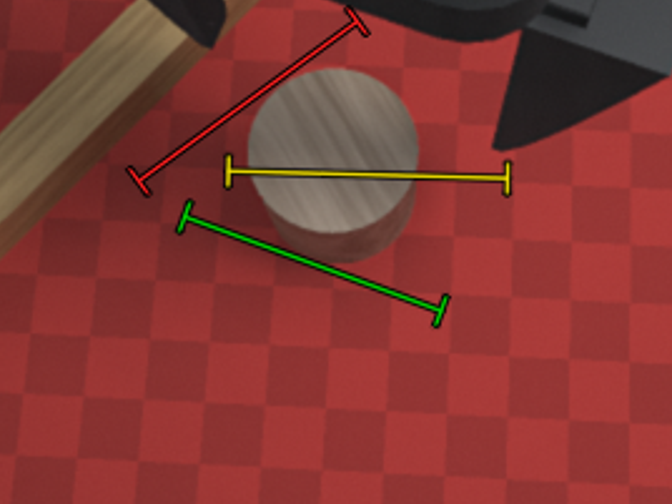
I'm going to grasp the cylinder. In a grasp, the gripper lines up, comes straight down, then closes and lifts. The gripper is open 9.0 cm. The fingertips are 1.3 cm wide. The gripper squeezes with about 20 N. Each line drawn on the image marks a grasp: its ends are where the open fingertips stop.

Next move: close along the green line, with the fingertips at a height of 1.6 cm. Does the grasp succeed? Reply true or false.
false
